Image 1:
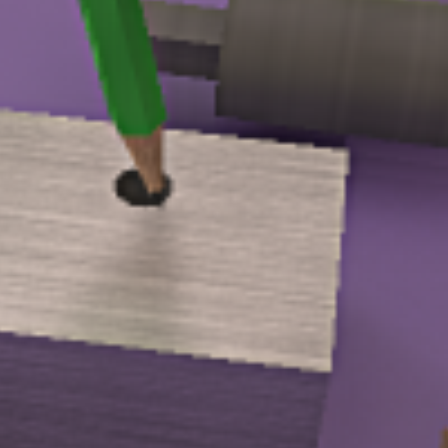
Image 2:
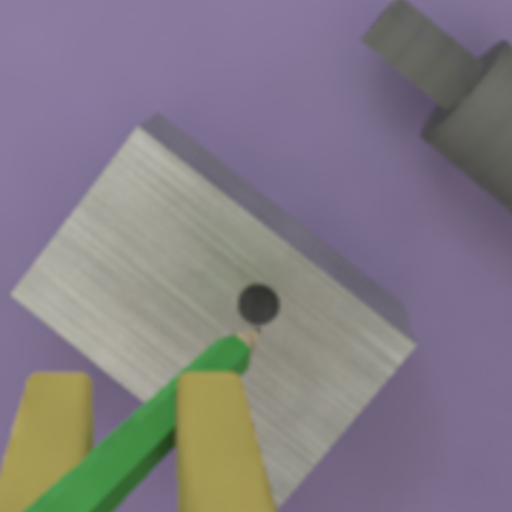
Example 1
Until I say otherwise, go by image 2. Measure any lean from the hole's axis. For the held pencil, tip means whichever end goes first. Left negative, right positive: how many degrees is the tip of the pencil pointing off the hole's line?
12.8°
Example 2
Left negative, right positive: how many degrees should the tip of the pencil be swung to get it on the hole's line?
-12.8°
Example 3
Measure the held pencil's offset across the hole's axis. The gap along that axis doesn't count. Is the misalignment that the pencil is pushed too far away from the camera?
Yes
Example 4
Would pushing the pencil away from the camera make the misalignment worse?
Yes
